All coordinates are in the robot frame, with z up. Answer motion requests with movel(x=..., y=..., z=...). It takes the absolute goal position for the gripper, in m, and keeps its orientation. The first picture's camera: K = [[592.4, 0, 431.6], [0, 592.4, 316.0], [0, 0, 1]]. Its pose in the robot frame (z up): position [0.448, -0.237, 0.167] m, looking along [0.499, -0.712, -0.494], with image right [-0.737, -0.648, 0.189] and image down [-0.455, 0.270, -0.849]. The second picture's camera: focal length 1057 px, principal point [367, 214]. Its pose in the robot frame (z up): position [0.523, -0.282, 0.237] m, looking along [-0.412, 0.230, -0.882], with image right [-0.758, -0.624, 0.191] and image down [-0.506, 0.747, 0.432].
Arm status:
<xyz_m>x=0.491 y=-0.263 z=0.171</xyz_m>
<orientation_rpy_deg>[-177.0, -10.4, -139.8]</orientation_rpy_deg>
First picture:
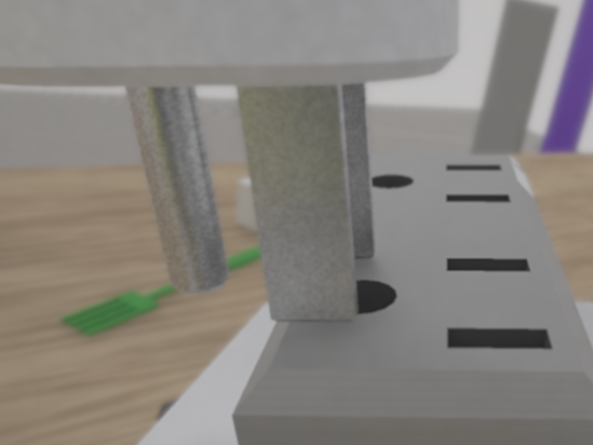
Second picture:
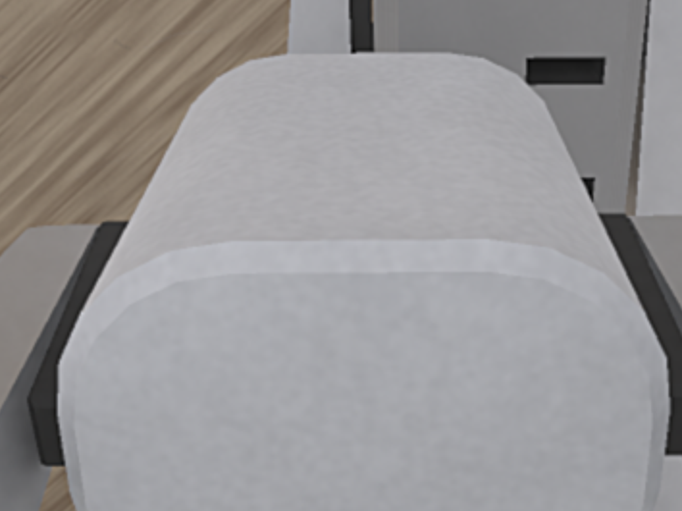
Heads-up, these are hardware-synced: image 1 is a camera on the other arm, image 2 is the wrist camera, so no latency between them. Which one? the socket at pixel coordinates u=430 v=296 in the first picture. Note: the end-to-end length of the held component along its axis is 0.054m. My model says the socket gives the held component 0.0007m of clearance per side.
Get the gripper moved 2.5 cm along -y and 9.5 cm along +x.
movel(x=0.586, y=-0.288, z=0.171)
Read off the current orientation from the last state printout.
[-177.0, -10.4, -139.8]
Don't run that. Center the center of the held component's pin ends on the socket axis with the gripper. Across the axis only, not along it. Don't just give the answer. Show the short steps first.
Now at x=0.491 y=-0.263 z=0.171
Move by x=-0.011 y=-0.008 z=0.003
x: 0.491 - 0.011 = 0.480
y: -0.263 - 0.008 = -0.271
z: 0.171 + 0.003 = 0.174
Answer: movel(x=0.480, y=-0.271, z=0.174)
